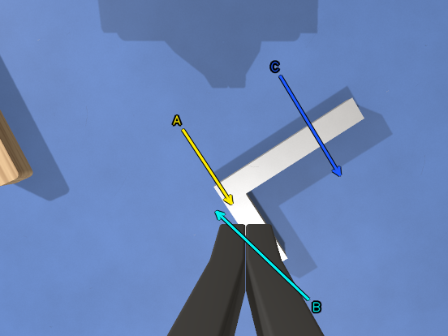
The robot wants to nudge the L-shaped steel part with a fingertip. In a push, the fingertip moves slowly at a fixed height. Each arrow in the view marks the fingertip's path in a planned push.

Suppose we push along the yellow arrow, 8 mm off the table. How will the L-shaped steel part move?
It slides, and turns counterclockwise by about 20° (seen from above).
